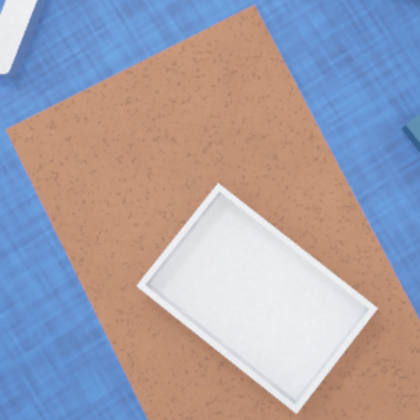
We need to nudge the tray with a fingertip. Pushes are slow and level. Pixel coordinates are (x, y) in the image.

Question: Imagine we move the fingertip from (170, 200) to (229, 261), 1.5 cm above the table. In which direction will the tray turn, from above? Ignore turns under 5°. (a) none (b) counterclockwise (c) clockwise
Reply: a
